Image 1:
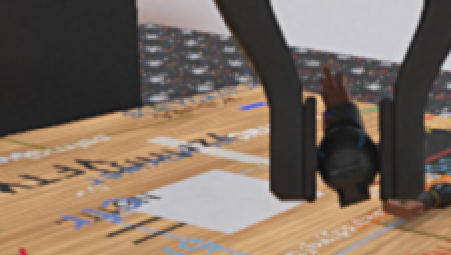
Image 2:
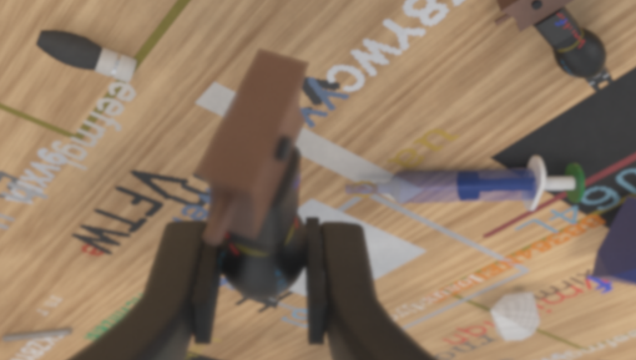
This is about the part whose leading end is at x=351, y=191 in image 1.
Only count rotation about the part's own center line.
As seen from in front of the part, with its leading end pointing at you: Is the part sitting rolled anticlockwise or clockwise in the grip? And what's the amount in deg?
19° anticlockwise

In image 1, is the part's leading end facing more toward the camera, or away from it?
Toward

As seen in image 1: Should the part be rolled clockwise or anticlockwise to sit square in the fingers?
Clockwise
